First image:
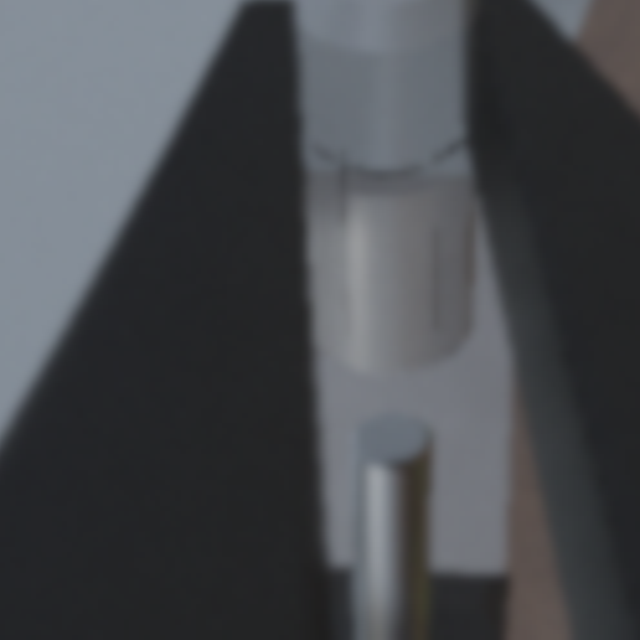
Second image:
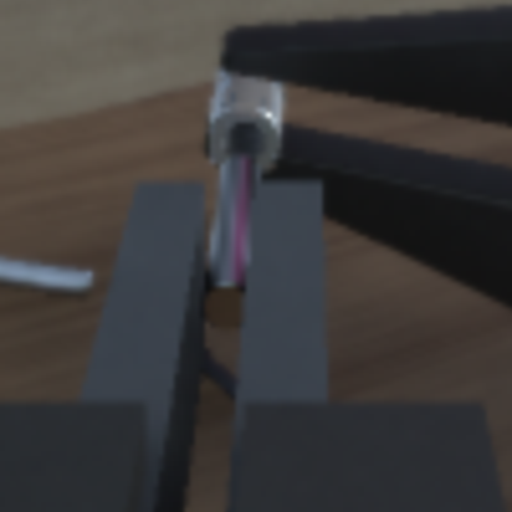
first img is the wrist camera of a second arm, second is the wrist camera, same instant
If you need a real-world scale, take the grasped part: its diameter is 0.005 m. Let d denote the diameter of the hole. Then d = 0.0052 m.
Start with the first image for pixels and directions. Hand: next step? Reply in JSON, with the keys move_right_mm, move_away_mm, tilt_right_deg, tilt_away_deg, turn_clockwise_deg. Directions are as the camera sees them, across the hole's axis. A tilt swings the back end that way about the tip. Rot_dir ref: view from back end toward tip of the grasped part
{"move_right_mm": 0.0, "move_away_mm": -0.1, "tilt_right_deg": 0, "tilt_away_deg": 0, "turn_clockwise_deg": 0}
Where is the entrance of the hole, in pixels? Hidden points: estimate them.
[390, 324]
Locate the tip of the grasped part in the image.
[391, 436]
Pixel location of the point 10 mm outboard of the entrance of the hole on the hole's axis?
[391, 441]
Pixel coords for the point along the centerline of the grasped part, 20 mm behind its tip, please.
[392, 629]
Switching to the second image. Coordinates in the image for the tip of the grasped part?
[240, 175]
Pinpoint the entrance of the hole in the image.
[244, 142]
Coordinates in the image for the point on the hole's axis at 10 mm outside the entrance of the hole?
[240, 176]
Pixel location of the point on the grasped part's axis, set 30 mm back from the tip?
[226, 302]
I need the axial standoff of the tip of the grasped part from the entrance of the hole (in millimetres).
9.6 mm
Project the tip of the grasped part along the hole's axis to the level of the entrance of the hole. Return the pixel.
[243, 142]
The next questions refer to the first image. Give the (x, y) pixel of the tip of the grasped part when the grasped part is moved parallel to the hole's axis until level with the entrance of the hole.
[390, 324]
